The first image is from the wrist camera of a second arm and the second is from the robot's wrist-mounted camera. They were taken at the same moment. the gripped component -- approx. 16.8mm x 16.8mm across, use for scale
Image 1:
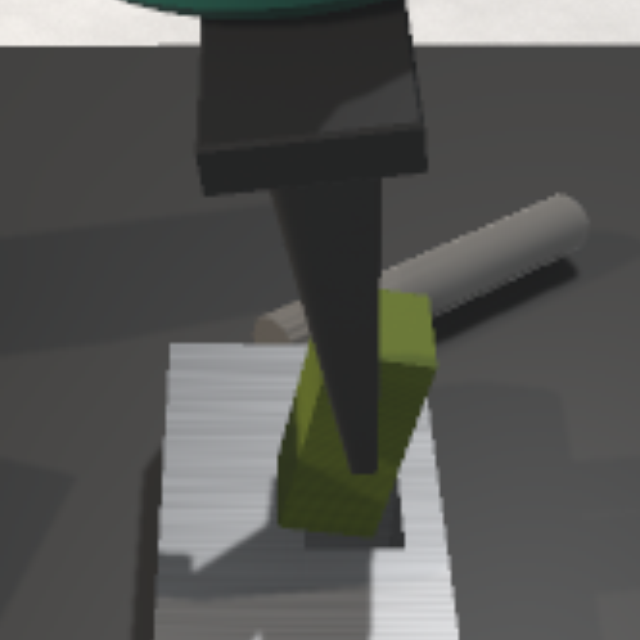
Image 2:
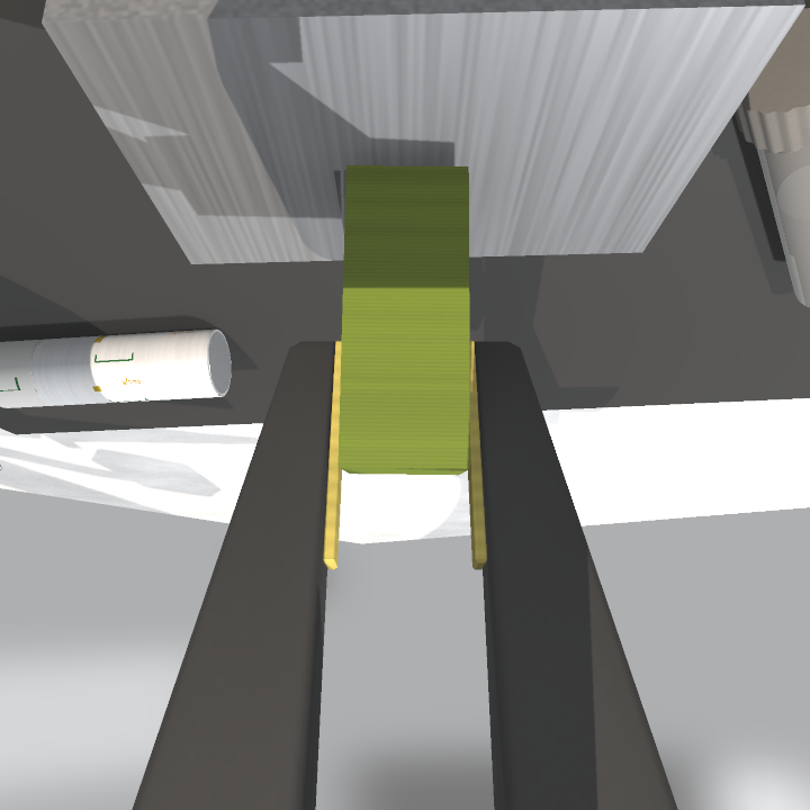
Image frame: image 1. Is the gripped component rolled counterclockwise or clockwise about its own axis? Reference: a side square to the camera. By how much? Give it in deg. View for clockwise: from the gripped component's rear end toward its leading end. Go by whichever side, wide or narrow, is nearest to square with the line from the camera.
15° counterclockwise
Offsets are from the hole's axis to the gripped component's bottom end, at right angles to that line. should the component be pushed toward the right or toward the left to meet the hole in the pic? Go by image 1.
toward the right
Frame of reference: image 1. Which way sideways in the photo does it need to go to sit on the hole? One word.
right
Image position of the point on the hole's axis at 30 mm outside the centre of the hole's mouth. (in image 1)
[364, 385]
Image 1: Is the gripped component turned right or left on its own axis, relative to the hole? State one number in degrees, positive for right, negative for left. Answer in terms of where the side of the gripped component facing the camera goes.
0
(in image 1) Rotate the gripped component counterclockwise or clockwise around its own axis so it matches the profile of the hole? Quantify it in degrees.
0°
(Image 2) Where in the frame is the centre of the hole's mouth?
[394, 205]
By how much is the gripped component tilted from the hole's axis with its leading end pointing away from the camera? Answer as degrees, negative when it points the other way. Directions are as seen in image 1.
1
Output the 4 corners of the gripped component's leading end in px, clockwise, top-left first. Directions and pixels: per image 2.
[346, 165], [468, 166], [458, 220], [355, 219]
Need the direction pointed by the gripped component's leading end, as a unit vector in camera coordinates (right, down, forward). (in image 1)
[-0.21, 0.67, 0.72]
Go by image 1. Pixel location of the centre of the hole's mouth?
[352, 511]
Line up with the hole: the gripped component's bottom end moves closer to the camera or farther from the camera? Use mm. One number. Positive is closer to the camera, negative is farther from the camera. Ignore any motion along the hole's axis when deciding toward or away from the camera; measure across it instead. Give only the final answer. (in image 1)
1.4
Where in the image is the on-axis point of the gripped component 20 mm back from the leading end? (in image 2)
[405, 323]
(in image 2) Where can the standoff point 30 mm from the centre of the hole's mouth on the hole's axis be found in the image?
[399, 382]
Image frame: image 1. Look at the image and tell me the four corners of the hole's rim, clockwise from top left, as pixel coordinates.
[301, 476], [397, 476], [405, 549], [304, 548]
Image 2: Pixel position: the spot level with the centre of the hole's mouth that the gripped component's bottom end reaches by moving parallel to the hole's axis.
[407, 185]
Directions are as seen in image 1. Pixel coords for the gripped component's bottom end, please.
[324, 496]
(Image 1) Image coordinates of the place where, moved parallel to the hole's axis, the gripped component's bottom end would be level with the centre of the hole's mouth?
[324, 503]
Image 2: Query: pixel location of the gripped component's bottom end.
[407, 195]
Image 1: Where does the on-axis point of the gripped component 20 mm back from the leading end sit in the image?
[350, 418]
